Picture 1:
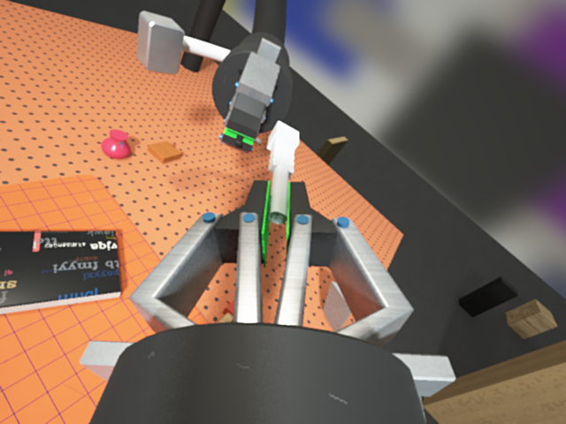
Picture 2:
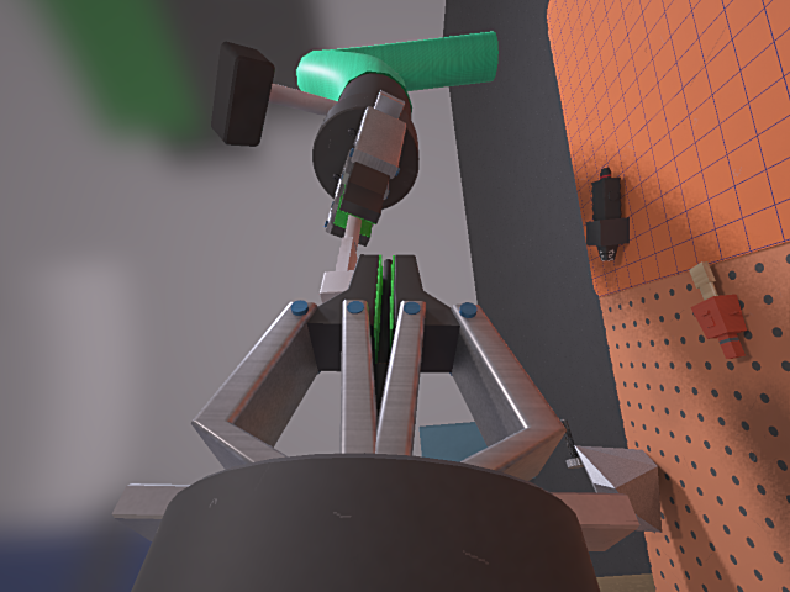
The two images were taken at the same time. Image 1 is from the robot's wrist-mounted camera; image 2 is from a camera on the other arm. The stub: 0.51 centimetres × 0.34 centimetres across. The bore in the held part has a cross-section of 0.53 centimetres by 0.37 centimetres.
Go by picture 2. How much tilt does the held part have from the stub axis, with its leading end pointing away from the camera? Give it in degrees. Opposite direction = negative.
0
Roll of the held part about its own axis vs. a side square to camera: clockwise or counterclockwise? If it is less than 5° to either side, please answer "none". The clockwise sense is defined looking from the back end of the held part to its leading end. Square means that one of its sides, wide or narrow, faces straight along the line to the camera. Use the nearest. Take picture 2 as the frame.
clockwise
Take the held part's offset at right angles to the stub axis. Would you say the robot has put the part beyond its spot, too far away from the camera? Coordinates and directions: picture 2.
Yes
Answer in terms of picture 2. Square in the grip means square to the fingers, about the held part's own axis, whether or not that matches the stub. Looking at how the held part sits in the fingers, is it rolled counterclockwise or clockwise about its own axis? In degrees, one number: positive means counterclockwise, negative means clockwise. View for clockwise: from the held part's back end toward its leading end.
-29
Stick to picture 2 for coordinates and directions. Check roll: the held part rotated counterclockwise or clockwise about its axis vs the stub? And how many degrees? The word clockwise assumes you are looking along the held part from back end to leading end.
5° clockwise
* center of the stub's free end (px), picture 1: (237, 144)
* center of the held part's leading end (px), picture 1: (283, 135)
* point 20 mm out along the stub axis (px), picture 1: (232, 159)
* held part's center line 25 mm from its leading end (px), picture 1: (282, 155)
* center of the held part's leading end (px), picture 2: (339, 305)
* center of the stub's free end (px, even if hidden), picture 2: (388, 263)
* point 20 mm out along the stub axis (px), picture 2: (390, 232)
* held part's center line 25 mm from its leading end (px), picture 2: (346, 268)
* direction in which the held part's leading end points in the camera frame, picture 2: [-0.02, 0.68, -0.73]
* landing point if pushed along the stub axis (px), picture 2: (338, 310)
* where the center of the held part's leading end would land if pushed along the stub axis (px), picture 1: (283, 133)
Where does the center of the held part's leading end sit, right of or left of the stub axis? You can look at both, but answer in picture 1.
right
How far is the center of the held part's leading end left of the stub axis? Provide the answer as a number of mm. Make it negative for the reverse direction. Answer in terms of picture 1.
-28.8
